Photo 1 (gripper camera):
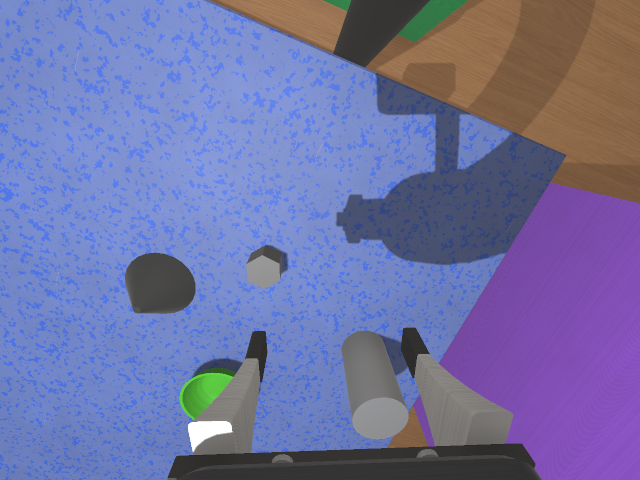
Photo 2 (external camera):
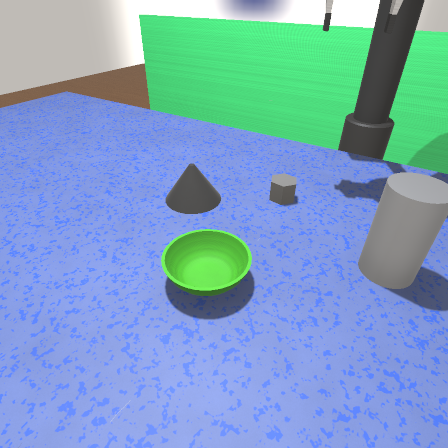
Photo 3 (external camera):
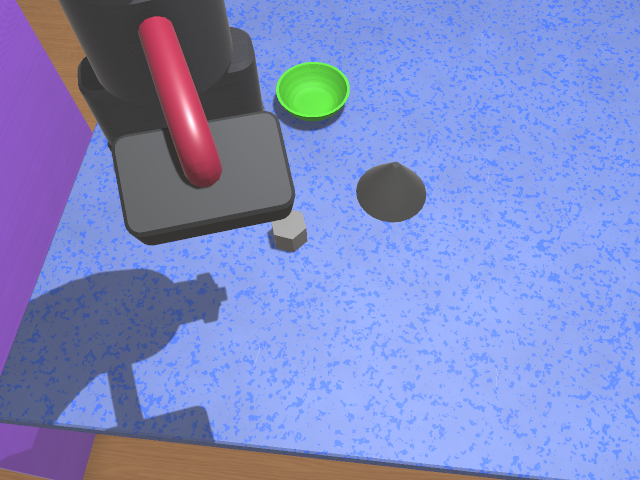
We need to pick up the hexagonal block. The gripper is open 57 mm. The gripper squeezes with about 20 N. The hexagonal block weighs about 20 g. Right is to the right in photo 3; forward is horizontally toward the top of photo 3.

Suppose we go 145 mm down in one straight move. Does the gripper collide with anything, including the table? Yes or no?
No
